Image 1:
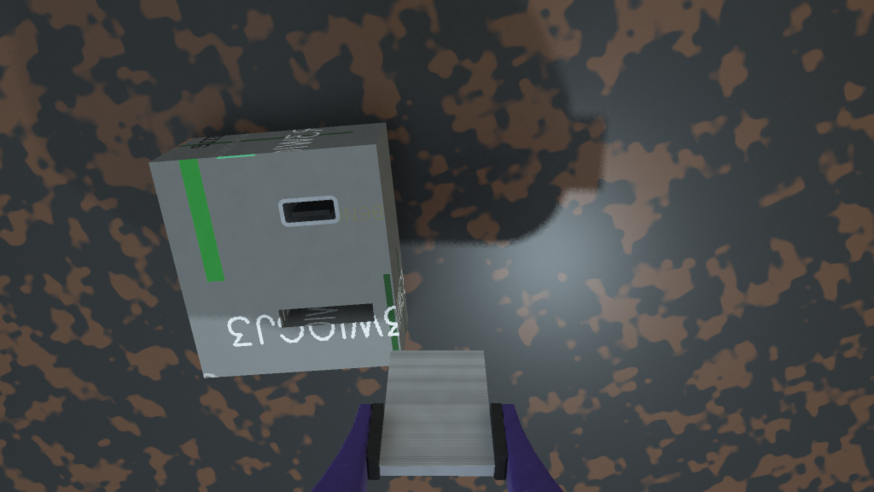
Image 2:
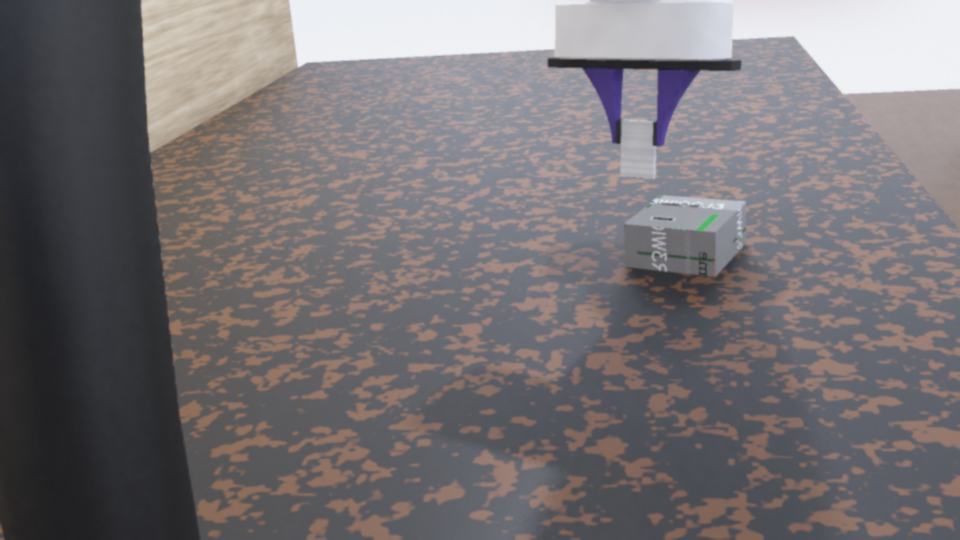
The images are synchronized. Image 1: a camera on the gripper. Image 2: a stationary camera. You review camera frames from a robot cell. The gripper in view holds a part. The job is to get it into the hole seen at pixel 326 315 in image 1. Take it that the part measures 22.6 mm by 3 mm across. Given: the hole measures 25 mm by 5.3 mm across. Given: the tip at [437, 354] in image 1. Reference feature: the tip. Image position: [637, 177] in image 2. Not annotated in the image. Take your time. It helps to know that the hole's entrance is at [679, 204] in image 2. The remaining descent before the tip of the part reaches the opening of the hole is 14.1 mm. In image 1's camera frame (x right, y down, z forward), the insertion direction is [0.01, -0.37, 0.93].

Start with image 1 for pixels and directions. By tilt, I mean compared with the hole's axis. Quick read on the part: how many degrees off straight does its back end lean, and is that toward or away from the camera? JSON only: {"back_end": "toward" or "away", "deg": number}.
{"back_end": "away", "deg": 8}
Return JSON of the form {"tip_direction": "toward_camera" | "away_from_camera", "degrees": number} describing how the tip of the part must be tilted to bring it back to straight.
{"tip_direction": "away_from_camera", "degrees": 8}
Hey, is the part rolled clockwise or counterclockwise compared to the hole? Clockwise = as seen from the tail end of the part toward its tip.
clockwise
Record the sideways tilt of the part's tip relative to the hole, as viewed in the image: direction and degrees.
Left, 2°
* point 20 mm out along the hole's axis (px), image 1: [311, 356]
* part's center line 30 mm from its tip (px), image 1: [436, 450]
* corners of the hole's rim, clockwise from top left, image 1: [278, 309], [372, 303], [374, 321], [281, 327]
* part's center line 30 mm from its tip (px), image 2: [638, 129]
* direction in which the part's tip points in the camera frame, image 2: [0.01, 0.97, 0.23]
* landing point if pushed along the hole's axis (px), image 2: [638, 198]
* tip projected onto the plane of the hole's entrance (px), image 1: [437, 326]
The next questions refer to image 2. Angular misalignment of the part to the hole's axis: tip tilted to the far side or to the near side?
near side
